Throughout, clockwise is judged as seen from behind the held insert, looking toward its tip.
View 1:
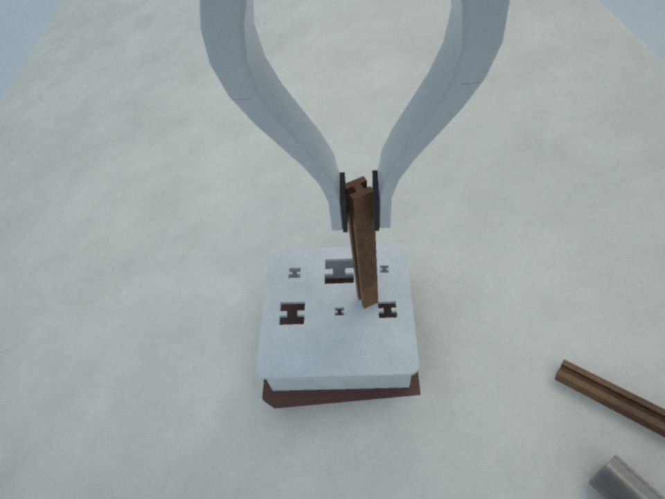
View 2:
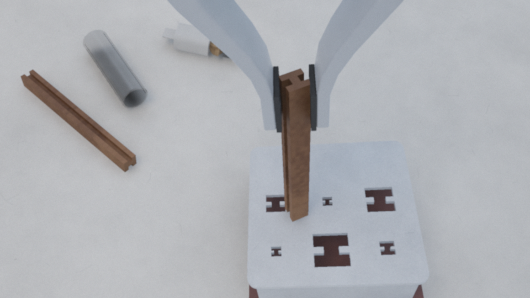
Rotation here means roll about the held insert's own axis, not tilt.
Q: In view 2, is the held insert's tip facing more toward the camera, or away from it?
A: away
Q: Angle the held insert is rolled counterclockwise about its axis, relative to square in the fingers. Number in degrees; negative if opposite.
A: 24
